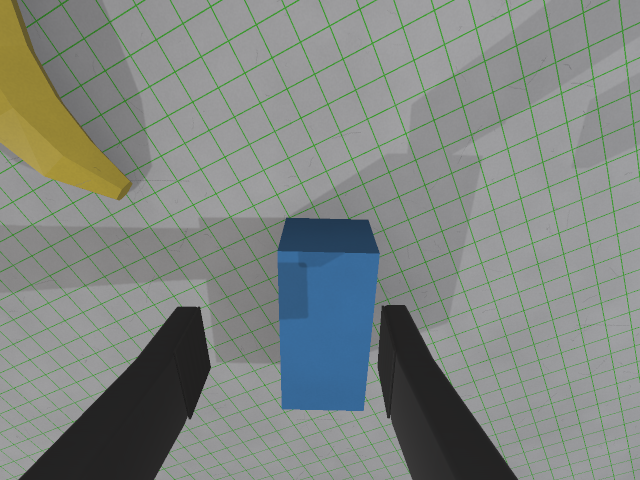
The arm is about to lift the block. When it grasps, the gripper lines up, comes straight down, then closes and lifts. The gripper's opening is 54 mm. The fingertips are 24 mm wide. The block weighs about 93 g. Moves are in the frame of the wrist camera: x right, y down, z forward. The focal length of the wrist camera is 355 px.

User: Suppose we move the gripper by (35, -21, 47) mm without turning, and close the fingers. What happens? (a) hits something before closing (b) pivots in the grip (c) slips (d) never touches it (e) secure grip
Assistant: a

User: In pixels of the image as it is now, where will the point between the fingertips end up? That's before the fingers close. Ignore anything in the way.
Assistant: (380, 260)
